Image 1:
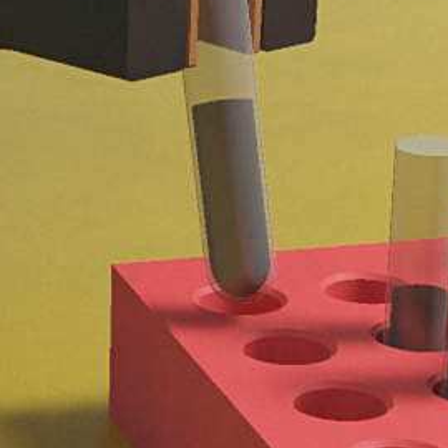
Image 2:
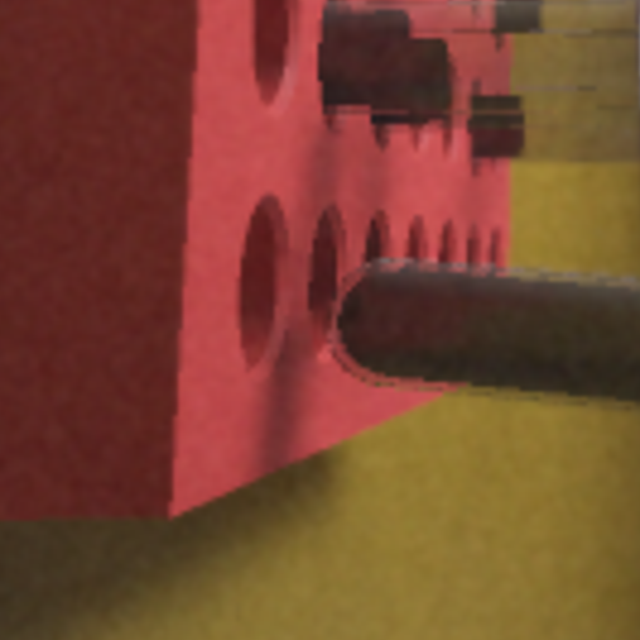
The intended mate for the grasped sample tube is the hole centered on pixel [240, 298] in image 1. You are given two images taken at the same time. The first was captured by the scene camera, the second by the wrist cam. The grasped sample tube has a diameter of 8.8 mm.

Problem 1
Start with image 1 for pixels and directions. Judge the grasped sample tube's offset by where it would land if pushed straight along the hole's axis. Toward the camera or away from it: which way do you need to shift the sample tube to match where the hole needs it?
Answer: Away
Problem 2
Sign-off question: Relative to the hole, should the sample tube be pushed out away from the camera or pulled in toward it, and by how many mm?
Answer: Out away from the camera, 8.2 mm
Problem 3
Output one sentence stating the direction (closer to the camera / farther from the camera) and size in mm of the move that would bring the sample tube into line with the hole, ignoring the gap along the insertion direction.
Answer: Move it 8.2 mm farther from the camera.
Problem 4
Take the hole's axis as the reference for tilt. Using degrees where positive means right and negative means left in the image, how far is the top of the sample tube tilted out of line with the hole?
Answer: -8°
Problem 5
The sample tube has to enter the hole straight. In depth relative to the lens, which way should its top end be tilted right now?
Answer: Toward the lens
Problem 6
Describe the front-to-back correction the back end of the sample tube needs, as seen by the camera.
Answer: Leaning toward the camera
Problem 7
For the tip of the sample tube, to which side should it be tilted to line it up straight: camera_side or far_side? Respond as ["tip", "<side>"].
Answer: ["tip", "far_side"]
